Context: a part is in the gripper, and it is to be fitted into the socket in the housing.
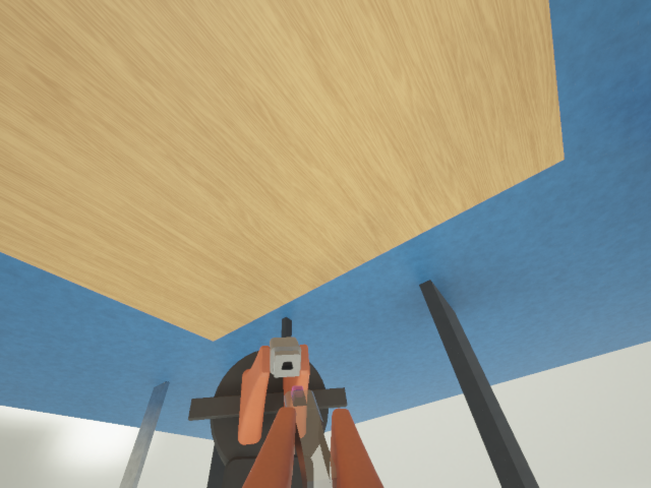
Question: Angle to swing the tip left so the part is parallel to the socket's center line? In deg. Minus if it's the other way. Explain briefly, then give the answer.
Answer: Tip at [297, 389]
30 mm back along its center line: [312, 452]
If it were straight, that would be at [314, 446]
The difference has a component of 3.0 px left
At about 4.15 px/mm, that's 3.0 / 4.15 = 0.7 mm
Its tail end leans asin(0.7 / 30) = 1° that way, so its tip points right
Final answer: 1
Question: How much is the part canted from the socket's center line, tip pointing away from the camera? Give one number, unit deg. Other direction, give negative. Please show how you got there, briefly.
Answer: If it were straight, the part would be seen about 27° from end-on
It's seen about 29° from end-on
Its tail end leans 29 - 27 = 2° away from the camera, so its tip points toward the camera
Final answer: -2
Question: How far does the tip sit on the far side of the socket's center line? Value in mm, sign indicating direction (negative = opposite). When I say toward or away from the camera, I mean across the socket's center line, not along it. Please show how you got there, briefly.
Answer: Tip at [297, 389], socket at [287, 365]
Gap along the axis ≈ 29.9 mm
Pushed straight in, it lands at [288, 358]
Its miss has a component of 6.2 px toward the camera
Scale that way ≈ 2.14 px/mm
Offset = 6.2 / 2.14 = 2.9 mm
Final answer: -2.9
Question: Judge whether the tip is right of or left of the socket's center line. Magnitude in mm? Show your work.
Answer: Tip at [297, 389], socket at [287, 365]
Gap along the axis ≈ 29.9 mm
Pushed straight in, it lands at [288, 358]
Its miss has a component of 2.6 px right
Scale that way ≈ 2.24 px/mm
Offset = 2.6 / 2.24 = 1.2 mm
Final answer: Right, 1.2 mm
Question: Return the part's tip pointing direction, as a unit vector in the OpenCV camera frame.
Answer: [-0.23, -0.01, 0.97]
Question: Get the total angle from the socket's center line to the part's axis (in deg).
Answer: 3 deg
